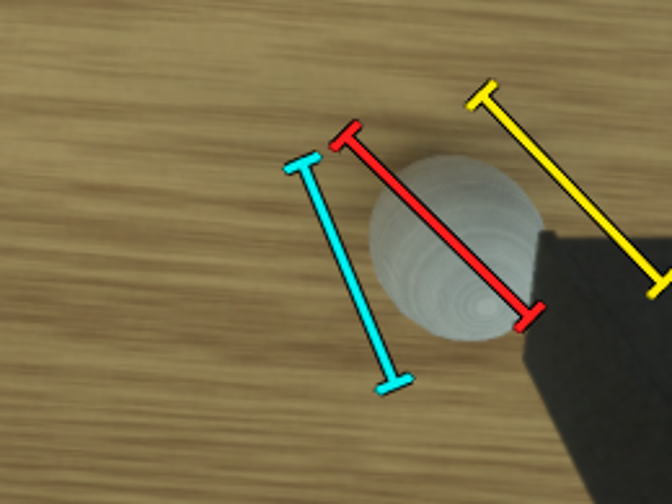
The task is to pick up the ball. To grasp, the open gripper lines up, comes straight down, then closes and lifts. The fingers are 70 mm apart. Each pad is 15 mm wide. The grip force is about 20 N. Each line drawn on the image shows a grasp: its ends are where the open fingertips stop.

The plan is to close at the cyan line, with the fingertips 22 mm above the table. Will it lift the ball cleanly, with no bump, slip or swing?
No
